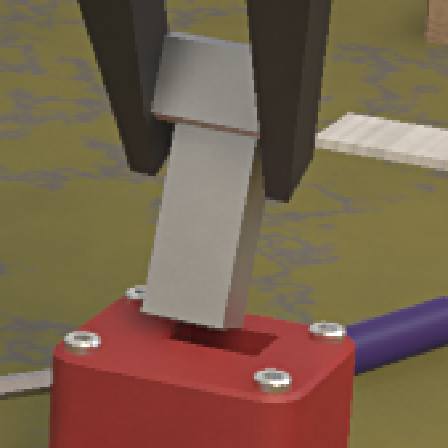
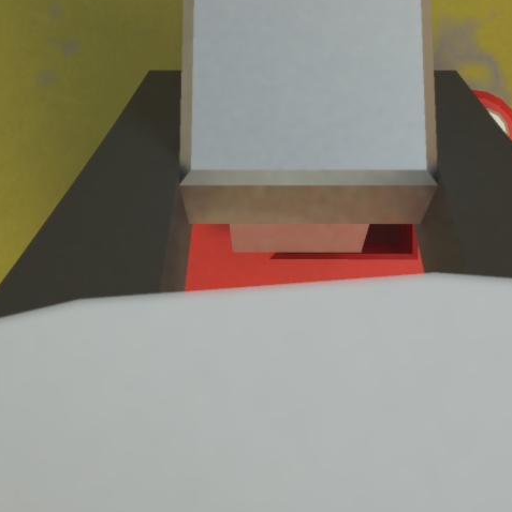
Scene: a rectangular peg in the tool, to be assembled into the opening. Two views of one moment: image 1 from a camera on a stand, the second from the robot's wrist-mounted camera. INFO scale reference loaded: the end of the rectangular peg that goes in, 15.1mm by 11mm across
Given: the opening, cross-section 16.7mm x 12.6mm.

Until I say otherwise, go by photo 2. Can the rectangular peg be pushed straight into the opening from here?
No. Tilt the rectangular peg's rear end 17° down in the image, pivoting on its tip. Shift the rectangular peg 5.7 mm right. Then guide it straight in.
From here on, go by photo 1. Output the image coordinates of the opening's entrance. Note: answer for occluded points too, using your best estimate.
(222, 334)
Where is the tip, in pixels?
(192, 319)
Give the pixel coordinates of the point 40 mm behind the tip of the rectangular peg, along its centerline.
(233, 94)
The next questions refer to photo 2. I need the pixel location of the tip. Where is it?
(296, 207)
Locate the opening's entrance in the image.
(343, 202)
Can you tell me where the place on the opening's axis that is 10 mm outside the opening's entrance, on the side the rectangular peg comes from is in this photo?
(346, 205)
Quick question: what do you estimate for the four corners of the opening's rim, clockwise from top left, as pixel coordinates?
(274, 149), (413, 150), (412, 254), (274, 253)
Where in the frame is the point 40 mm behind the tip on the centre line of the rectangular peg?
(305, 95)
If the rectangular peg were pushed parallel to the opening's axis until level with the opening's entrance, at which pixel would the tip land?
(296, 206)
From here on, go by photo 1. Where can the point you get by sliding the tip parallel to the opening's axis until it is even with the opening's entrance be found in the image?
(191, 330)
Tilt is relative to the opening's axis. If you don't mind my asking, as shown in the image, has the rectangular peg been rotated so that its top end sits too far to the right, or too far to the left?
Its top end sits 7° too far to the right.
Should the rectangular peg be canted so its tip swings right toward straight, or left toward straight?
Right
